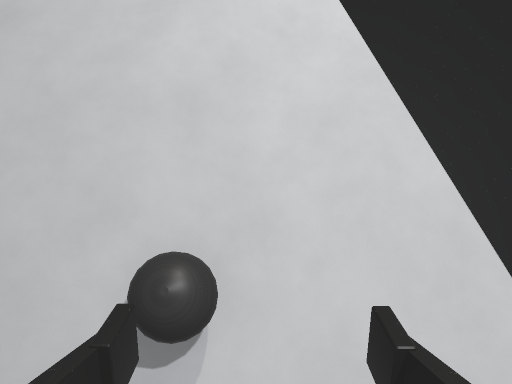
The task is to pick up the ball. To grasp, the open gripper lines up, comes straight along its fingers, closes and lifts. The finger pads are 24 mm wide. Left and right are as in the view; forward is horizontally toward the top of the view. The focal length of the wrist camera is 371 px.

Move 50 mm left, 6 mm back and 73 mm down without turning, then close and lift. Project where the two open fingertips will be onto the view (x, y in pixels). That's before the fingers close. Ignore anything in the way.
(86, 344) and (247, 345)

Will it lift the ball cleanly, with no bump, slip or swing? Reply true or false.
false

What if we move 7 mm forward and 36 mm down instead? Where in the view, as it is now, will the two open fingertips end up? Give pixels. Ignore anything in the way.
(160, 317) and (346, 319)
